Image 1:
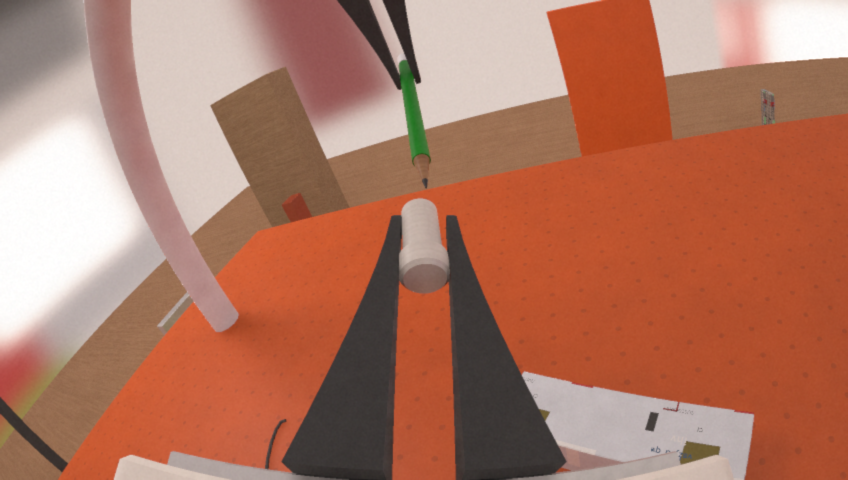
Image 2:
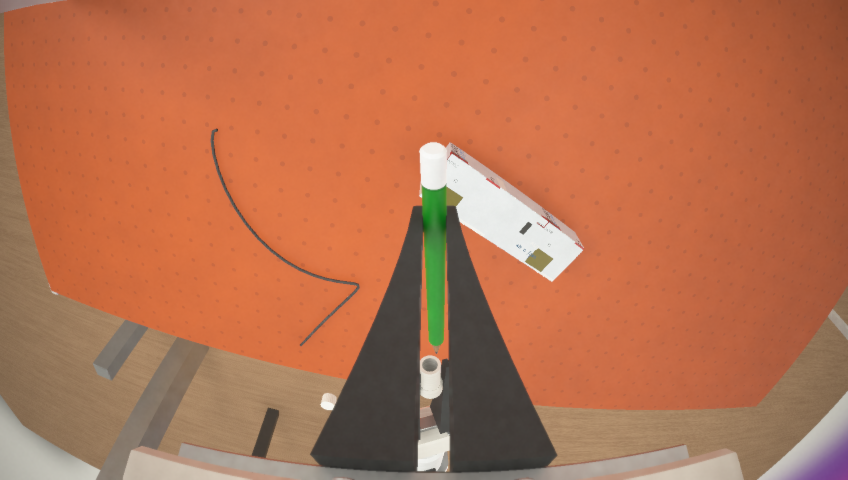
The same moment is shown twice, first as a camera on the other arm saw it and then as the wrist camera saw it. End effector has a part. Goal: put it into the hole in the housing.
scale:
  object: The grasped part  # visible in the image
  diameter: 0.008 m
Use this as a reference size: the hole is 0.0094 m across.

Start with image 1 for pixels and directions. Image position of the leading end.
[426, 187]
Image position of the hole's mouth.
[419, 212]
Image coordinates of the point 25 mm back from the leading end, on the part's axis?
[419, 151]
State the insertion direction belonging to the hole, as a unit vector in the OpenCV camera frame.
[0.06, 0.67, -0.74]
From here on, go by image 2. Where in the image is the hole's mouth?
[429, 364]
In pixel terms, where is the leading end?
[436, 353]
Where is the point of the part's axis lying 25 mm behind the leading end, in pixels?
[436, 332]
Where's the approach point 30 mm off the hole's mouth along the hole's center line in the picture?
[429, 337]
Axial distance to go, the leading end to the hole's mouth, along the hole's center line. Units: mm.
13.9 mm
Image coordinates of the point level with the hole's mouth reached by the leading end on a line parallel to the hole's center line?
[436, 365]
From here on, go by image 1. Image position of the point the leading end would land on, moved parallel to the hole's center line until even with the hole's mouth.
[428, 209]
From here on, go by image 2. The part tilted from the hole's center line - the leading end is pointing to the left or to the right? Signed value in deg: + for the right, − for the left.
1
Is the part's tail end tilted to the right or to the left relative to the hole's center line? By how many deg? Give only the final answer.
1° left
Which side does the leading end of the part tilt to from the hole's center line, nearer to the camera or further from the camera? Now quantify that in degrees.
6° further
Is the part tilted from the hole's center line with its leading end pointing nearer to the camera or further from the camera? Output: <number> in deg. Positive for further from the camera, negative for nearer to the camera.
6
